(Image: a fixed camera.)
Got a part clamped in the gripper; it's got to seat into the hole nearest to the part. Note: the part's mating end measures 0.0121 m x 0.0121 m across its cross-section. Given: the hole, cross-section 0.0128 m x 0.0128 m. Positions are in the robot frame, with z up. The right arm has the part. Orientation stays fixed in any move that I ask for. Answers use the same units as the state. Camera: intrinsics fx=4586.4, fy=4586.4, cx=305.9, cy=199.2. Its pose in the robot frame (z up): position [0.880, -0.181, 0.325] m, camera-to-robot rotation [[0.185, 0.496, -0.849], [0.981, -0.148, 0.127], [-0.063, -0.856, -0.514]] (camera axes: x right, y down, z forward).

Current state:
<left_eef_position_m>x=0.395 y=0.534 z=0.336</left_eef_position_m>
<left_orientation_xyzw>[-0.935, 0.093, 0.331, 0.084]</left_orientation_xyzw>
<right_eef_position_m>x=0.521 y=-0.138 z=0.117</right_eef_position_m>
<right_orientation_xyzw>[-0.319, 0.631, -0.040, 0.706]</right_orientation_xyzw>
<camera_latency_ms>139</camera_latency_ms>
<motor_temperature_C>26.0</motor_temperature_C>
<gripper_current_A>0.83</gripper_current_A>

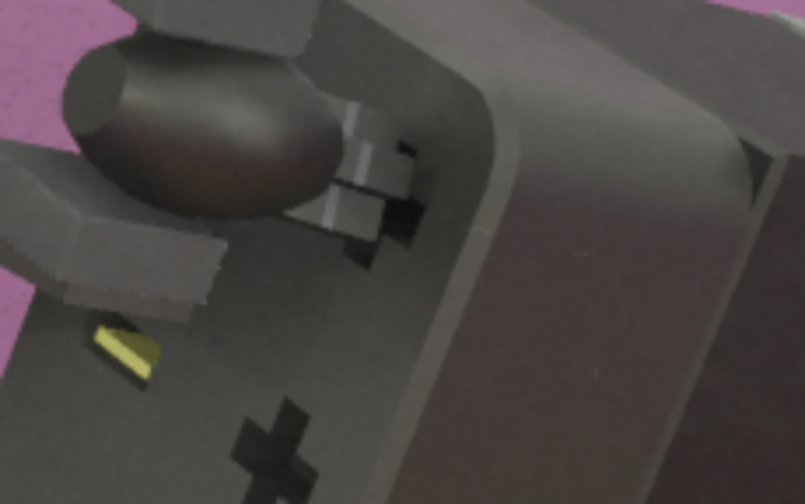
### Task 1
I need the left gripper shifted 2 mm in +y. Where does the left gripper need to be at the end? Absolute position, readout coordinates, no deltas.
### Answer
x=0.395 y=0.536 z=0.336
